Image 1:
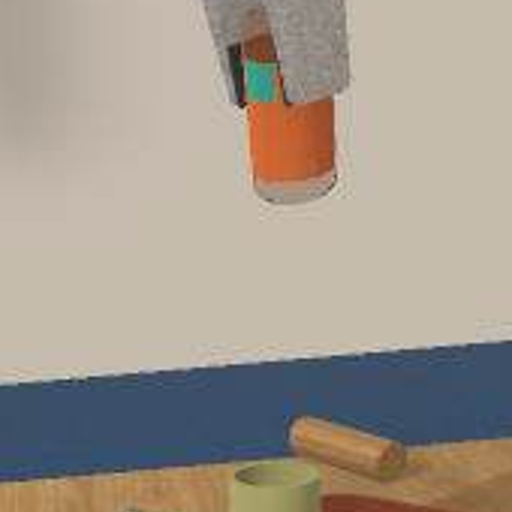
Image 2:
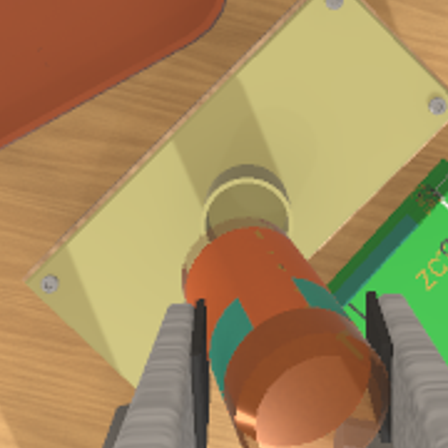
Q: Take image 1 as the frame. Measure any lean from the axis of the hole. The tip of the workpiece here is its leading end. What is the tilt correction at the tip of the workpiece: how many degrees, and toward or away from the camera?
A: 17° toward the camera
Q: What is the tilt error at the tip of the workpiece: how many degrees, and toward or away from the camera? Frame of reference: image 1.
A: 17° away from the camera
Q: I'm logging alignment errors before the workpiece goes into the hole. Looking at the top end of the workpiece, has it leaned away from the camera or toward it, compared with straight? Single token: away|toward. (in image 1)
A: toward
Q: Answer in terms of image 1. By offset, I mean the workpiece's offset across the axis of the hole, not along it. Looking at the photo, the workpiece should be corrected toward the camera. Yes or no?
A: Yes
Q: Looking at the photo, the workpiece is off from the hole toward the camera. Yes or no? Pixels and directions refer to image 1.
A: No
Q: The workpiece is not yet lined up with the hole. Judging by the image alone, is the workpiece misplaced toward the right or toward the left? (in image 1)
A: Toward the right
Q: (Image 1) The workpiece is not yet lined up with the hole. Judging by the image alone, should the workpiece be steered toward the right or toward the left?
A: Toward the left
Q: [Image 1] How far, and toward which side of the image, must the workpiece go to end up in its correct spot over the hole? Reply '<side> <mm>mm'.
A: left 6.8mm
